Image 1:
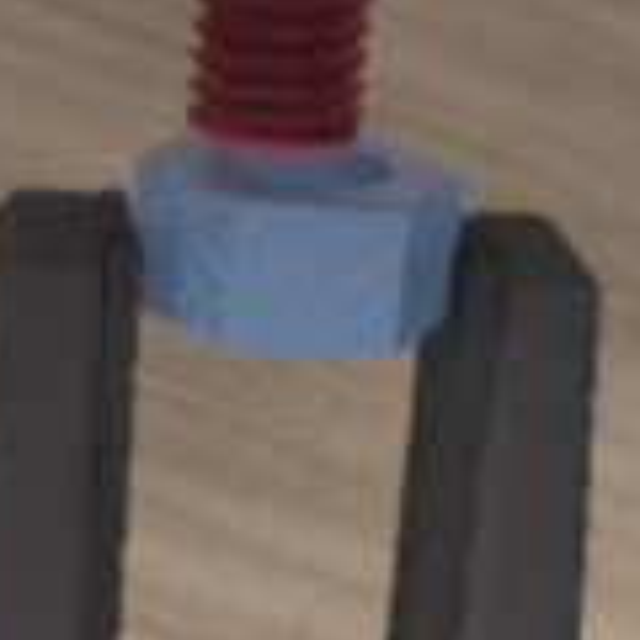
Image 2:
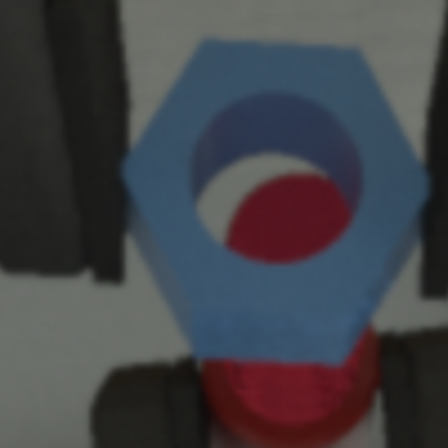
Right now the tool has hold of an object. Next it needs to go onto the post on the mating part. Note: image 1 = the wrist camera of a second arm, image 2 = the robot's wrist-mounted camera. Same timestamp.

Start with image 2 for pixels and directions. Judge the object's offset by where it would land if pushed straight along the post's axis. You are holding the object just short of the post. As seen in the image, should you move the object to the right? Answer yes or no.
Yes
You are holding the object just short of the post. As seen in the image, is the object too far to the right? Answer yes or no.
No
